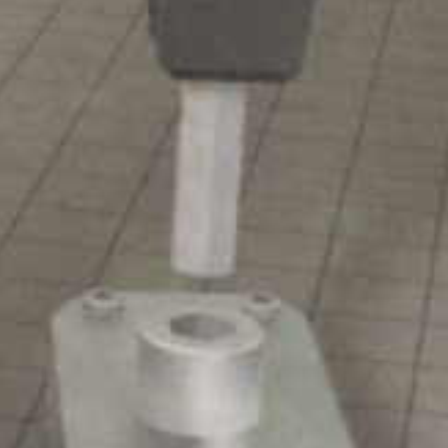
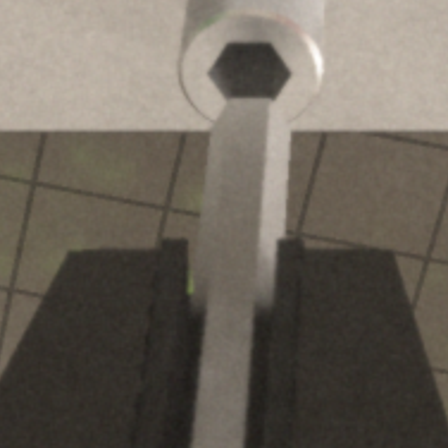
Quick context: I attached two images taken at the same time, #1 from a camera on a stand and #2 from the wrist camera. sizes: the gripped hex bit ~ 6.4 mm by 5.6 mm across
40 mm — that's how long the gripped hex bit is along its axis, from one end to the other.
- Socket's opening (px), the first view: (202, 326)
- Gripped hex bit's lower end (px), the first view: (201, 267)
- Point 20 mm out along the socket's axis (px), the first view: (215, 127)
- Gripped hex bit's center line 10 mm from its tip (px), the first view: (208, 167)
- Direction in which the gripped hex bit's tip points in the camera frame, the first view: [-0.07, 0.93, 0.36]
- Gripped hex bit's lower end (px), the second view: (251, 124)
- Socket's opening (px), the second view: (249, 73)
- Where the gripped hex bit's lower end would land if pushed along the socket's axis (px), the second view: (255, 78)
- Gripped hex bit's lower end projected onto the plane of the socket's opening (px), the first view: (197, 328)

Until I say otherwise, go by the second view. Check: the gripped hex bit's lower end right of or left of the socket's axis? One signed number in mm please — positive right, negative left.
+1
